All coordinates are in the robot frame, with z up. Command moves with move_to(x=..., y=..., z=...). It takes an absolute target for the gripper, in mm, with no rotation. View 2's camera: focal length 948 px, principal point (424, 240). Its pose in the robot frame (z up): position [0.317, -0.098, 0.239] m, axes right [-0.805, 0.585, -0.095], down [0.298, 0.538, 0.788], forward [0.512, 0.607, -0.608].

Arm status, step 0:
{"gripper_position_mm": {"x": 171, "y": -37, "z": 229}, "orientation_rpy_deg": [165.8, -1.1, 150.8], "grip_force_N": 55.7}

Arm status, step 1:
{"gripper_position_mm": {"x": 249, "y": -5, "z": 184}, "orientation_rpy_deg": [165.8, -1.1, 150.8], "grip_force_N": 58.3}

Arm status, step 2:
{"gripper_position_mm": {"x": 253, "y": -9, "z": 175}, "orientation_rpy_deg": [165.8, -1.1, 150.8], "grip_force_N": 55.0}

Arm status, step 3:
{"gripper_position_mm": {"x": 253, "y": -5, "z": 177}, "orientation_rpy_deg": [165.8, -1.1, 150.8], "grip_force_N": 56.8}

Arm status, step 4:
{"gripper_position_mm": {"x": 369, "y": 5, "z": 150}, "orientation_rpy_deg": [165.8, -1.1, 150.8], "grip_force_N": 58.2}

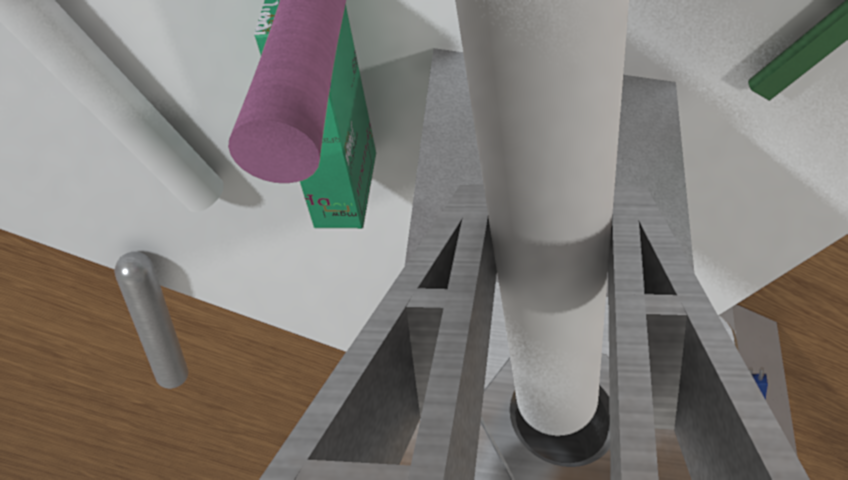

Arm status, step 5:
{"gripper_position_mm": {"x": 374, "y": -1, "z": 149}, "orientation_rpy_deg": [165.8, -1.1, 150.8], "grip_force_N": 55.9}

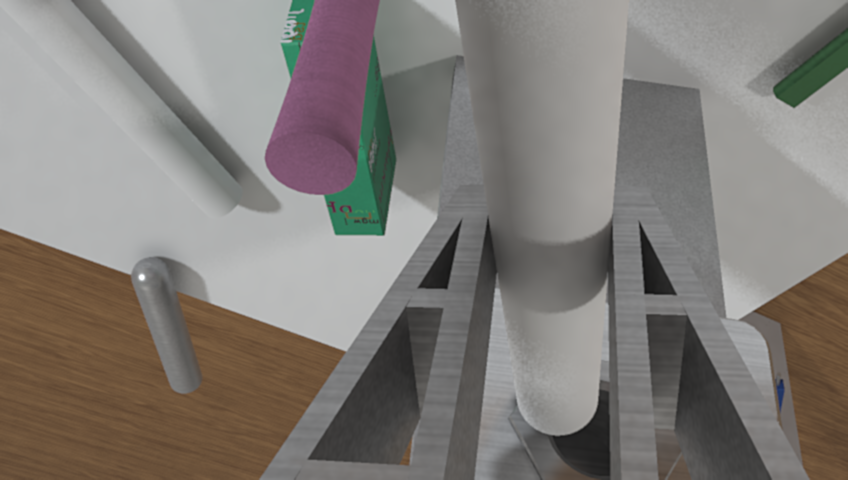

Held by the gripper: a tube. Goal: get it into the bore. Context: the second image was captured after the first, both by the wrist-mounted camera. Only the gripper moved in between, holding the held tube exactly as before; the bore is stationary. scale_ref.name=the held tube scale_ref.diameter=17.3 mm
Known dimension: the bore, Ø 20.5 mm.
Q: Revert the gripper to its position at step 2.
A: move_to(x=253, y=-9, z=175)
